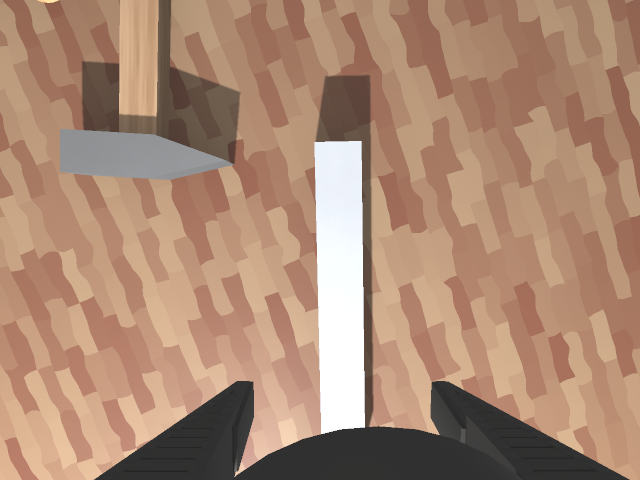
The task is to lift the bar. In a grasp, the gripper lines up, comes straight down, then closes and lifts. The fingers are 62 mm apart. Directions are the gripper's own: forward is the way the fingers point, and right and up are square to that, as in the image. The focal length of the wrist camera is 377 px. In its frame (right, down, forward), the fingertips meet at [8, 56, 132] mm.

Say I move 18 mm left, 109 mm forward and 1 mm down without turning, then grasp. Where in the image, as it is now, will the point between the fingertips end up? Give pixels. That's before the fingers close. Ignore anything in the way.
[302, 313]

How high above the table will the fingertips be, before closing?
7 mm

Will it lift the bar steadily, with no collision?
No.

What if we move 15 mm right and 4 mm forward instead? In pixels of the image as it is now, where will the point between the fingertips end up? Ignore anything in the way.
[382, 393]

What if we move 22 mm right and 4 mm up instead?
[406, 387]

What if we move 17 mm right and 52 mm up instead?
[395, 252]

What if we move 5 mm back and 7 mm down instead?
[343, 425]
